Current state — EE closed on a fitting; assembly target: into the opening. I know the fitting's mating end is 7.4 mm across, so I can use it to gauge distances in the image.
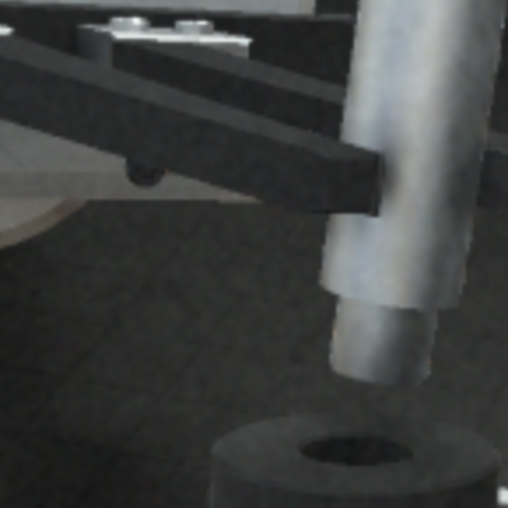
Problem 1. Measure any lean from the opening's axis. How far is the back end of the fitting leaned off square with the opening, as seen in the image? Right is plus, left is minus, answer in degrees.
6.9°
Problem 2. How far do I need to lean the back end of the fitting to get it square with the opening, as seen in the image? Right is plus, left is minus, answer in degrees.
-6.9°
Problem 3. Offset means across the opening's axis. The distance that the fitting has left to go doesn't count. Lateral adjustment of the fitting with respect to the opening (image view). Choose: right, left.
Left
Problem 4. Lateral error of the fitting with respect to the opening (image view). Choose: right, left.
Right
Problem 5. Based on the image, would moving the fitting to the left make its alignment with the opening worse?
No
